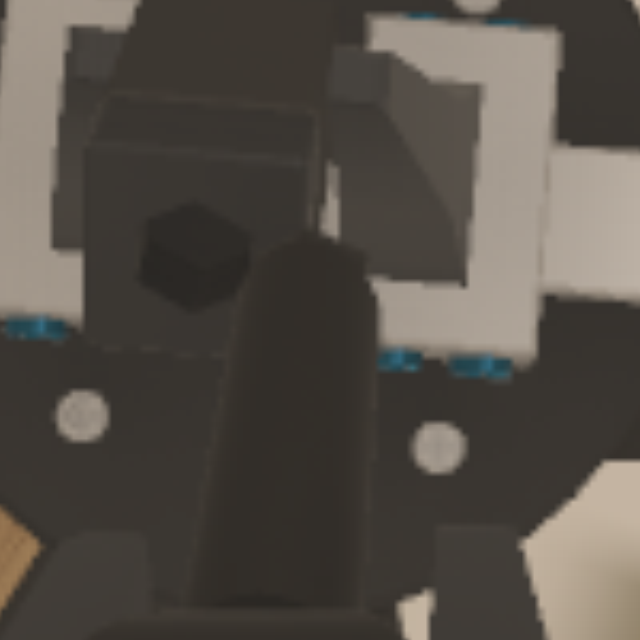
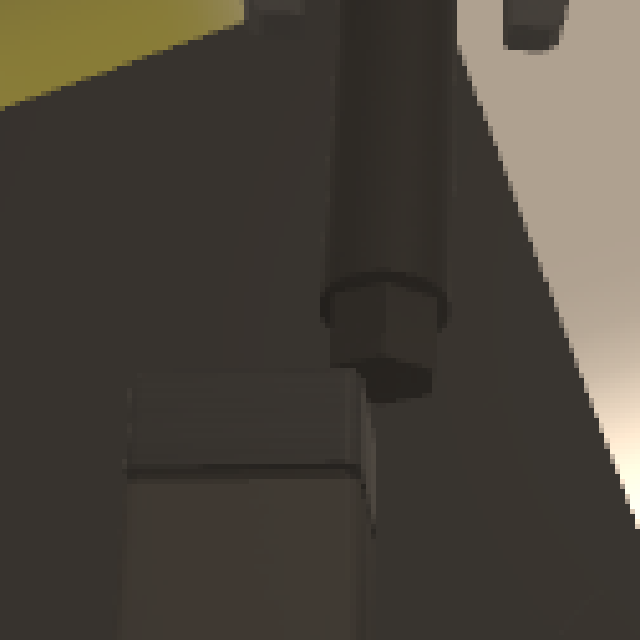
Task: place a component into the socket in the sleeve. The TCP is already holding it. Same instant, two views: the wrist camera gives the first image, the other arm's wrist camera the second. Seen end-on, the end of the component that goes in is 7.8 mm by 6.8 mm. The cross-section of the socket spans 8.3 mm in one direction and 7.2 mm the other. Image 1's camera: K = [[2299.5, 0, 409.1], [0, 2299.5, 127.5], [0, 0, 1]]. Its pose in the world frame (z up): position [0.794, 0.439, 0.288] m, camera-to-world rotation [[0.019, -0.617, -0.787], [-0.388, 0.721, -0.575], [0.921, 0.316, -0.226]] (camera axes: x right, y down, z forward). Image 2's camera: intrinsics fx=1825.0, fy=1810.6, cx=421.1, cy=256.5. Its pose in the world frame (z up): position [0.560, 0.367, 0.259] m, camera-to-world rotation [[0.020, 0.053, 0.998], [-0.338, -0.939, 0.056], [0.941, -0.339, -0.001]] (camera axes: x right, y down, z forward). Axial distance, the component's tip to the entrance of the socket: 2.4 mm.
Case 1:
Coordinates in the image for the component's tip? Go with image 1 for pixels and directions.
[313, 279]
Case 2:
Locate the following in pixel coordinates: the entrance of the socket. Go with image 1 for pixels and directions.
[193, 257]
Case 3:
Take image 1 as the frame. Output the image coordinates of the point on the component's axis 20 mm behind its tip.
[291, 460]
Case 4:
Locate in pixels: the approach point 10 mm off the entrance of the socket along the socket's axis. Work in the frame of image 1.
[169, 347]
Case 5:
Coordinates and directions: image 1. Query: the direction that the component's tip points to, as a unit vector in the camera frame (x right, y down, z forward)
[0.02, -0.42, 0.91]
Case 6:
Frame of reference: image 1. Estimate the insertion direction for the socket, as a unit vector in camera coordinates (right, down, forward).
[0.05, -0.47, 0.88]
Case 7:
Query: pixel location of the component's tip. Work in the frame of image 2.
[381, 380]
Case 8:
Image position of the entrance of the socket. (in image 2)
[260, 413]
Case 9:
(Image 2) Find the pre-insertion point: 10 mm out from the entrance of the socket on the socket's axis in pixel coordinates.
[265, 273]
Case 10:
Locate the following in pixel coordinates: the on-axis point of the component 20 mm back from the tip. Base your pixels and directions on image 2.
[393, 124]
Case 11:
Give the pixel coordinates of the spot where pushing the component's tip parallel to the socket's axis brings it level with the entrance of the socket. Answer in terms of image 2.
[381, 415]
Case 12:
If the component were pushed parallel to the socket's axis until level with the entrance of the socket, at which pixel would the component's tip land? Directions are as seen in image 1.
[316, 258]
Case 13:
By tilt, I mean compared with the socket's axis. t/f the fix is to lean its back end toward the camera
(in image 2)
true
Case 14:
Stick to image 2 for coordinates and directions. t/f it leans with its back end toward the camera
false
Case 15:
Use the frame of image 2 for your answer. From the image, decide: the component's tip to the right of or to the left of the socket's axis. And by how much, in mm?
7.7 mm right
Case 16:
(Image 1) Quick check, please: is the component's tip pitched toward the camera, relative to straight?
No
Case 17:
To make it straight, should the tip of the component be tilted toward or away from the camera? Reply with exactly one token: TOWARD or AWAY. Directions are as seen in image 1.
TOWARD
